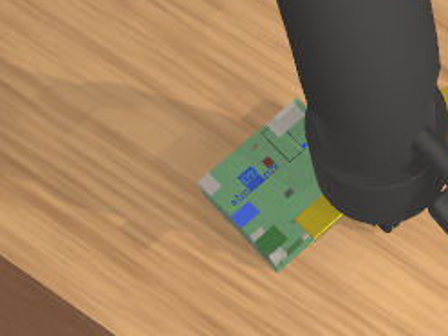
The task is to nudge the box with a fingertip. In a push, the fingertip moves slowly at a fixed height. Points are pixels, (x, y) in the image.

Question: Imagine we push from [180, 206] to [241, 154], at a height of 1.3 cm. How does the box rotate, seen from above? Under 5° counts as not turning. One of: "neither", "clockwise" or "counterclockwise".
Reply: clockwise
